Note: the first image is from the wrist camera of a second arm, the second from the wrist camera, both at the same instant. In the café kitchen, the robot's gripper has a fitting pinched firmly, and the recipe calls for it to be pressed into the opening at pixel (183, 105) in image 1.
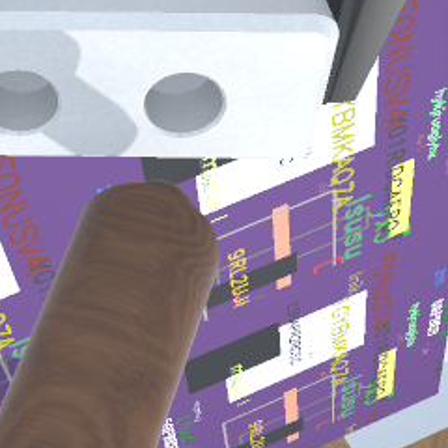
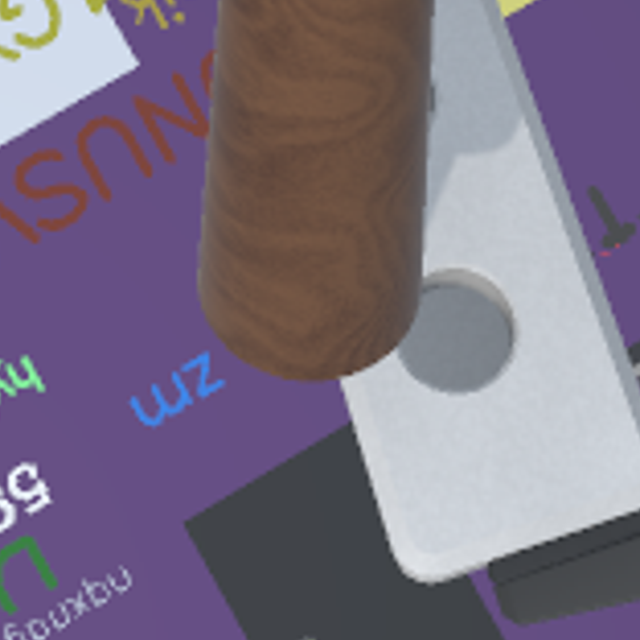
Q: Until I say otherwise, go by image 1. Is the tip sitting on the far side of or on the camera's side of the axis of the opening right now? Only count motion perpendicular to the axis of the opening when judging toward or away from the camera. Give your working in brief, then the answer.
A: Tip at [161, 206], opening at [183, 105]
Gap along the axis ≈ 6.9 mm
Pushed straight in, it lands at [158, 174]
Its miss has a component of 64.7 px away from the camera
Scale that way ≈ 4.68 px/mm
Offset = 64.7 / 4.68 = 13.8 mm
So: Far side
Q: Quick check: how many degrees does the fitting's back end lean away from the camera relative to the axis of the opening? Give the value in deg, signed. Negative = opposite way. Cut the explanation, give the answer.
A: -14
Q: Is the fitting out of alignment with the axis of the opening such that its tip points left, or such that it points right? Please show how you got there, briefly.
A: Tip at [161, 206]
30 mm back along its center line: [110, 339]
If it were straight, that would be at [183, 380]
The difference has a component of 65.0 px left
At about 7.87 px/mm, that's 65.0 / 7.87 = 8.3 mm
Its back end leans asin(8.3 / 30) = 16° that way, so its tip points right
So: Right
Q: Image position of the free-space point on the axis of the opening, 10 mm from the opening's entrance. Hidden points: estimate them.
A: [191, 151]
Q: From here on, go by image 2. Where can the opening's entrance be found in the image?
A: [455, 327]
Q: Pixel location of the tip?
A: [306, 334]
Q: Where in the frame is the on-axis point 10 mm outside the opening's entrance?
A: [457, 309]
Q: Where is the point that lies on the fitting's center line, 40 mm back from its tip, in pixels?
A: [321, 84]
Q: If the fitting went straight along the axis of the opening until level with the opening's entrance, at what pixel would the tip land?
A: [309, 345]
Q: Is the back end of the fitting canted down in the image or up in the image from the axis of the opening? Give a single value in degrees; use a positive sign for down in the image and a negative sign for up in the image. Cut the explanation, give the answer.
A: -21
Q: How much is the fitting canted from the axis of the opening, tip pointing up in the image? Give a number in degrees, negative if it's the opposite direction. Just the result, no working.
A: -21
